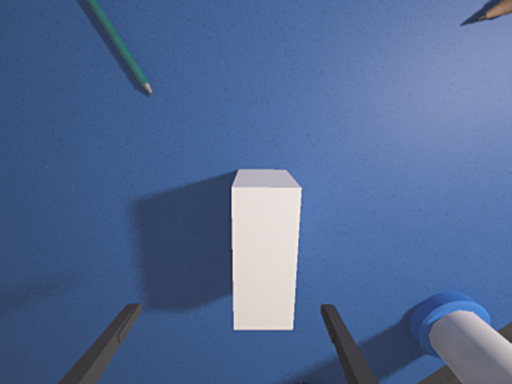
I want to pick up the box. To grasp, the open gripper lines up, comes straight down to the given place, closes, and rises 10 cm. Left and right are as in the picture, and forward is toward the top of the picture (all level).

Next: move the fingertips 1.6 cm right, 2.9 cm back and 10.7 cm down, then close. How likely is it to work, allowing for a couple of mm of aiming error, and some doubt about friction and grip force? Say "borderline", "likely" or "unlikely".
likely
